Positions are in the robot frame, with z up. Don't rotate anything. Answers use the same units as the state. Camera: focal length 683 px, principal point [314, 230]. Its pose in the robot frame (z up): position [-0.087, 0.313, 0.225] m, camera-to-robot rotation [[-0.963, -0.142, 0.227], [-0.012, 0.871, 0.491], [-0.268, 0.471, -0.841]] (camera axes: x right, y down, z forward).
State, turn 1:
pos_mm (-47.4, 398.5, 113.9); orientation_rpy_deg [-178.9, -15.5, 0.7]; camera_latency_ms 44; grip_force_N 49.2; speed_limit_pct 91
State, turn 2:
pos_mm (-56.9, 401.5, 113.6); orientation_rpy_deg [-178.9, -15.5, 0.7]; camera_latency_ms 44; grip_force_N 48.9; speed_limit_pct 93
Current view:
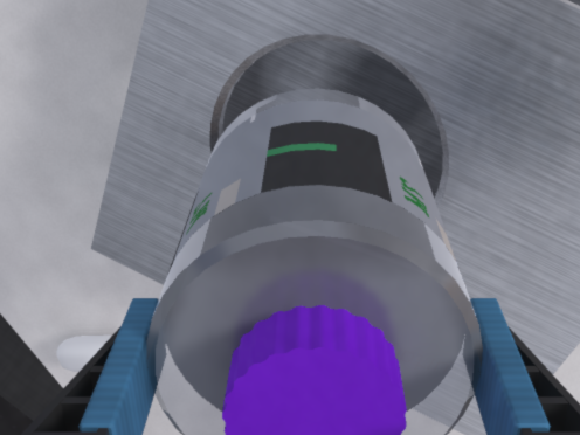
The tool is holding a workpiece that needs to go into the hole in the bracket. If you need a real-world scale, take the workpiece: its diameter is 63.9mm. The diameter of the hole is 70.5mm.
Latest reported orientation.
[-178.9, -15.5, 0.7]
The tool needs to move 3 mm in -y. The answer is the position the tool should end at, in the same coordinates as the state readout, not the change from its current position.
(-56.9, 398.5, 113.6)
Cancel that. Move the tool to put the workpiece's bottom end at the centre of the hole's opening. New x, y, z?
(-56.8, 395.3, 102.5)
